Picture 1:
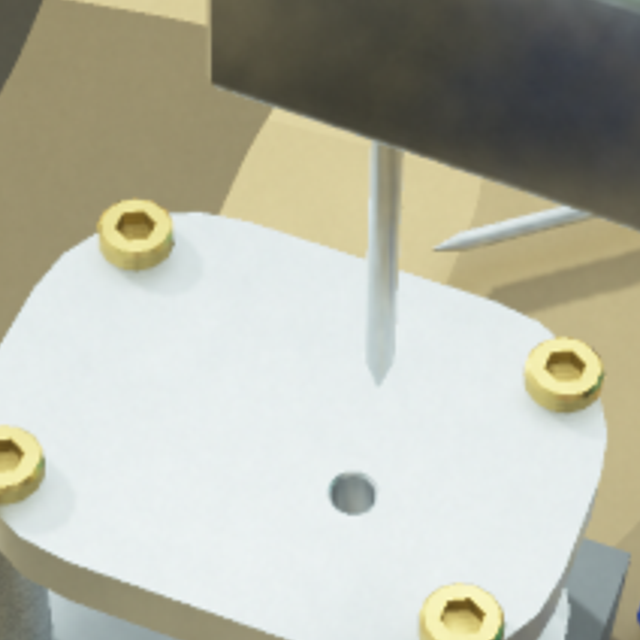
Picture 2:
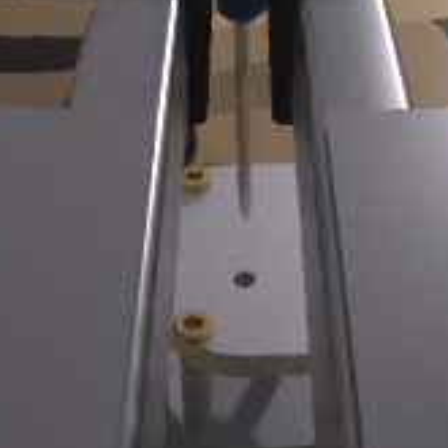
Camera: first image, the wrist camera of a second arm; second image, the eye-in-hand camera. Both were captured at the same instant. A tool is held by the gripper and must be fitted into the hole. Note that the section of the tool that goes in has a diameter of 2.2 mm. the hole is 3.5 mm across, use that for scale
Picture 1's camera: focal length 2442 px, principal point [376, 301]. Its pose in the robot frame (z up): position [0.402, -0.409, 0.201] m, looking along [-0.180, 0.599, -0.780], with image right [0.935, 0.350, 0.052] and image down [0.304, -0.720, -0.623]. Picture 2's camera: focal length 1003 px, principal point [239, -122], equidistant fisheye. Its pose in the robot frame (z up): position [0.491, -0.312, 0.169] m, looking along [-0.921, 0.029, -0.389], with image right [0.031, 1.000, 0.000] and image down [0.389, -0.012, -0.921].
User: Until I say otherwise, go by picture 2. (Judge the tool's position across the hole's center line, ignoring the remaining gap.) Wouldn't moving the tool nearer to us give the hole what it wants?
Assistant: No
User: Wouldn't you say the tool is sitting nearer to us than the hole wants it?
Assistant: Yes
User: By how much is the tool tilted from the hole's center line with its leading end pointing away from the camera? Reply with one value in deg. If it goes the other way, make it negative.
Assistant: -1
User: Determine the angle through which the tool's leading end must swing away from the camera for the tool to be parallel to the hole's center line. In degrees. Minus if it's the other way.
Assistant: +1
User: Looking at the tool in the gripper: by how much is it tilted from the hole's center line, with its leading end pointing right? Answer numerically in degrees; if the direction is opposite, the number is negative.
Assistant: +1
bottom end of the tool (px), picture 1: [378, 385]
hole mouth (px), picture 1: [353, 493]
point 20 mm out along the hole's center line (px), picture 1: [366, 332]
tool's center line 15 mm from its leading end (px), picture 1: [383, 252]
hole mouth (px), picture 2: [243, 279]
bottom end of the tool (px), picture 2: [245, 222]
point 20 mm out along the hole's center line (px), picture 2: [244, 190]
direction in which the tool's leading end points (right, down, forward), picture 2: [0.02, 0.93, 0.37]
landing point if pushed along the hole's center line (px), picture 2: [245, 283]
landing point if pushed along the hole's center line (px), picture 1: [368, 495]
